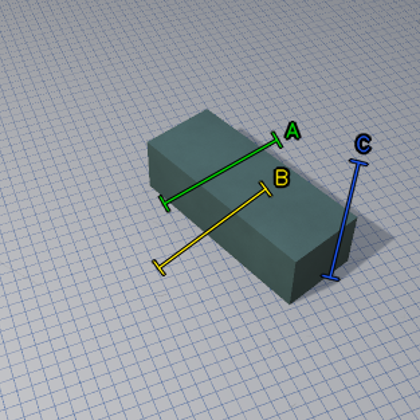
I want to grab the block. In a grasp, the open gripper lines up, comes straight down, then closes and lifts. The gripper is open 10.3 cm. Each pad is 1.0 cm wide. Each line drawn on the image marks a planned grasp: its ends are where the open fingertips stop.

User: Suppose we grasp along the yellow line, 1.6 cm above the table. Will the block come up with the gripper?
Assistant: No.
